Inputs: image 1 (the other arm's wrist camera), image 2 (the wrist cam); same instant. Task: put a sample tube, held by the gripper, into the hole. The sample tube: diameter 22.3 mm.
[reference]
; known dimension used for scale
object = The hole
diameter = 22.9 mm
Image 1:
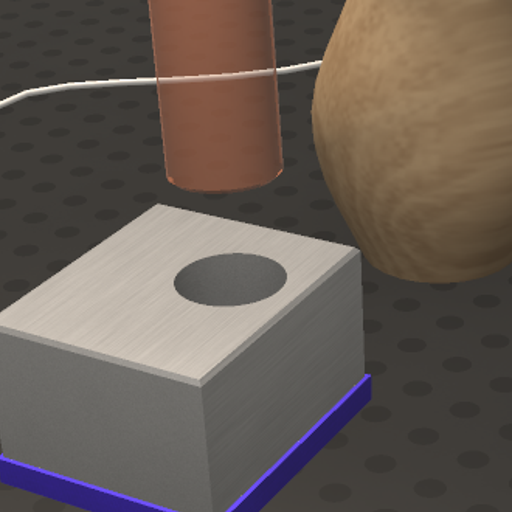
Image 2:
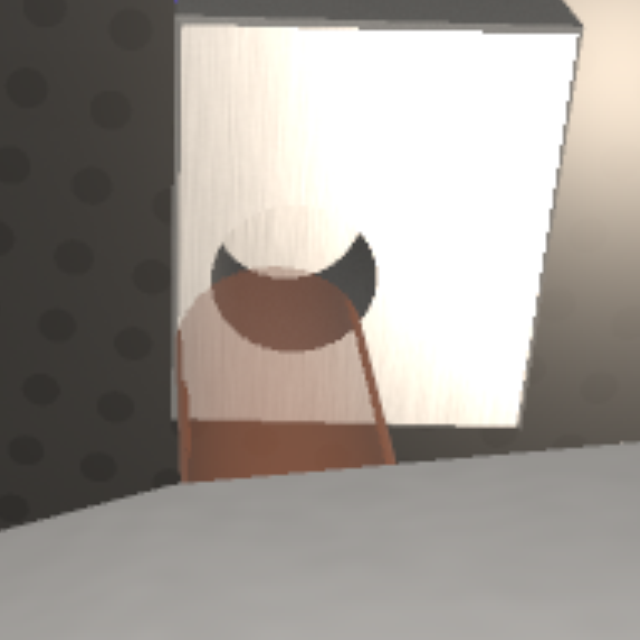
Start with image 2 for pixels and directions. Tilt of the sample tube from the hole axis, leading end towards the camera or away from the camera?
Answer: towards
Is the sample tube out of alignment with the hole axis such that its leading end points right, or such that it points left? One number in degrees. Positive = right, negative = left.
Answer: -3
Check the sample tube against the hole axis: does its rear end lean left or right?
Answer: right
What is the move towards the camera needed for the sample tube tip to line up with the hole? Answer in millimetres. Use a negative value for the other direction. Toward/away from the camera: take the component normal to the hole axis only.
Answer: -6
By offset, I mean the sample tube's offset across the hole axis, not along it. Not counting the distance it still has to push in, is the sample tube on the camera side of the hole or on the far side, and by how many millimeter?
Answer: On the camera side, 6 mm.
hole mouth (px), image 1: (230, 279)
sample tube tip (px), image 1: (225, 175)
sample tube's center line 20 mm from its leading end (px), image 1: (216, 72)
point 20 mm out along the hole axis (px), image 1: (223, 188)
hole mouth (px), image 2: (294, 280)
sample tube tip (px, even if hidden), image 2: (269, 342)
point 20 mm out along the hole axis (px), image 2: (300, 356)
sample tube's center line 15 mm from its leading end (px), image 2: (280, 421)
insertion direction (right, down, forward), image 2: [0.01, -0.47, 0.88]
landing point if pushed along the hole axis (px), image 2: (264, 246)
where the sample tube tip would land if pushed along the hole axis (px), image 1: (234, 294)
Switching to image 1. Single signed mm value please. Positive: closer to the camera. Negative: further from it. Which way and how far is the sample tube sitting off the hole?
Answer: 7
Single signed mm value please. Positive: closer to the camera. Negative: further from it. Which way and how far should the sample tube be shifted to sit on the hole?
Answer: -7
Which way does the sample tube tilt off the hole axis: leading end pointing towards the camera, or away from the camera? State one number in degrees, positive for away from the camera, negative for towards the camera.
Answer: -6
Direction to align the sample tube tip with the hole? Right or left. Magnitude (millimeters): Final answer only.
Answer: 1 mm left
